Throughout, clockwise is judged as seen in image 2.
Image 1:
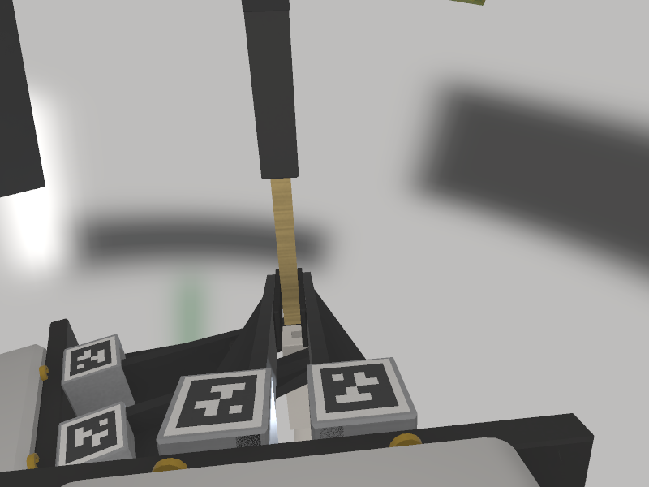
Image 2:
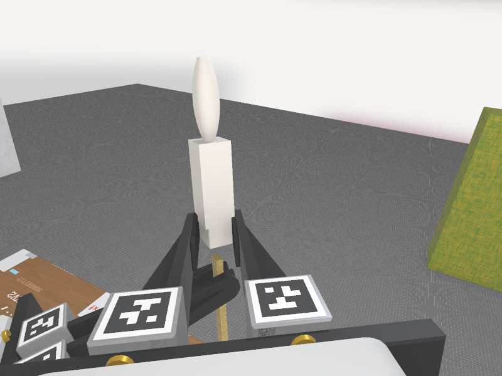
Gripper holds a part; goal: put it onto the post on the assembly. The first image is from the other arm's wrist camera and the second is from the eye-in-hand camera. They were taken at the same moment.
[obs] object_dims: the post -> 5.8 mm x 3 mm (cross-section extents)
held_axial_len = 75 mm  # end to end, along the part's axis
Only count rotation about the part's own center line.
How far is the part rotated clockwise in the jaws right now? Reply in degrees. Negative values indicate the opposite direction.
-21
